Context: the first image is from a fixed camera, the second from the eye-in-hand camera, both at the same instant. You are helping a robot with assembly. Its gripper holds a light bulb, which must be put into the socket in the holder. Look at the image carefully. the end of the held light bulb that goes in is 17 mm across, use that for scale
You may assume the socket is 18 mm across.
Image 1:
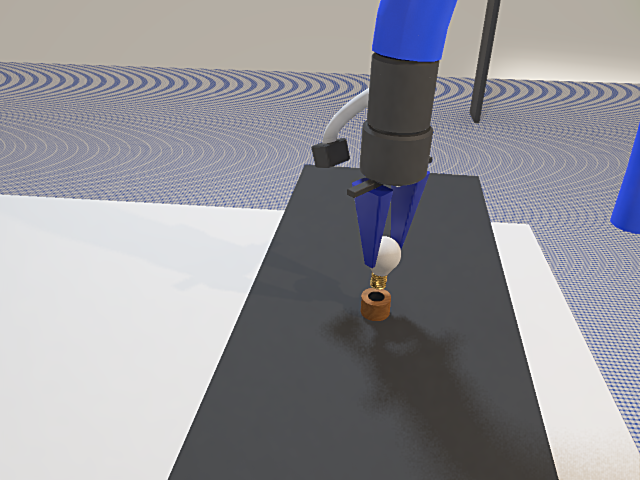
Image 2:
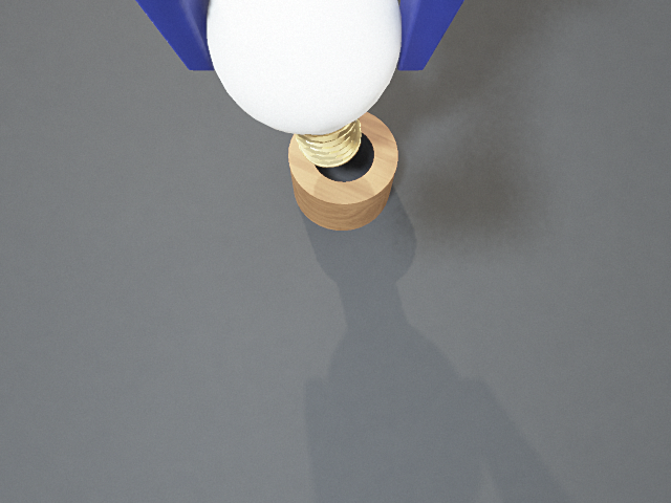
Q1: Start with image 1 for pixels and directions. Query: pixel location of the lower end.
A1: [377, 285]

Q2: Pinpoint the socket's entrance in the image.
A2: [376, 296]

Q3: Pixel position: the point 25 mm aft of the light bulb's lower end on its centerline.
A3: [381, 265]

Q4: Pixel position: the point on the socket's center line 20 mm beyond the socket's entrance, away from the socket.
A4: [377, 281]

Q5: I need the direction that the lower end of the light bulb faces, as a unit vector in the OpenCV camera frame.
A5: [-0.10, 0.89, 0.45]

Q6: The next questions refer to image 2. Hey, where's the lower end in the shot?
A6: [330, 140]

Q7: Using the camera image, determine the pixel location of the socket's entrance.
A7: [343, 153]

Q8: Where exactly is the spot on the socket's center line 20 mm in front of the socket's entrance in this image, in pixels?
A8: [345, 113]

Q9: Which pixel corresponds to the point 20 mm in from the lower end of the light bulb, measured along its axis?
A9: [319, 95]

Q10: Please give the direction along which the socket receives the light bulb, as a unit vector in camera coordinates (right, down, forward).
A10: [0.00, 0.32, 0.95]

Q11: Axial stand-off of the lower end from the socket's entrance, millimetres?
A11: 11.0 mm

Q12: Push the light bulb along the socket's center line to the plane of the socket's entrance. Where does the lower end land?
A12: [330, 160]

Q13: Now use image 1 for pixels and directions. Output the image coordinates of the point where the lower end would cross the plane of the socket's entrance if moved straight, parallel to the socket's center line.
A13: [376, 294]

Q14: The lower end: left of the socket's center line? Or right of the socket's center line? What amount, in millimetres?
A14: Right, 0.5 mm

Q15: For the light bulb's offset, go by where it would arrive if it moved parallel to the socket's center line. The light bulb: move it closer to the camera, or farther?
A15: Closer

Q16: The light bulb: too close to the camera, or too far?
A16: Too far

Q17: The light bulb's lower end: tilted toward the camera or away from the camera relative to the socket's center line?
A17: Toward

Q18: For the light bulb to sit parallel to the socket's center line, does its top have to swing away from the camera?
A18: No

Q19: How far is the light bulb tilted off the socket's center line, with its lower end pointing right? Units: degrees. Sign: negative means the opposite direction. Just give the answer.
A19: -4

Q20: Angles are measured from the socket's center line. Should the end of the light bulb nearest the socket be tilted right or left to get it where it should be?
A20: right

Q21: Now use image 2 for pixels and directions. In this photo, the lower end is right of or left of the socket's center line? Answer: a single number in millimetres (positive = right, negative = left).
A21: -3.6

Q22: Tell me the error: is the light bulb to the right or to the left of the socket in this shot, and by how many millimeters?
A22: To the left, 3.6 millimeters

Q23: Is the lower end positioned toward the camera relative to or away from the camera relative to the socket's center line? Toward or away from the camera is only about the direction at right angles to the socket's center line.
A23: Toward

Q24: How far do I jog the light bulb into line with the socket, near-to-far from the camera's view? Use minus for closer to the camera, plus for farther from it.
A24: +2.3 mm
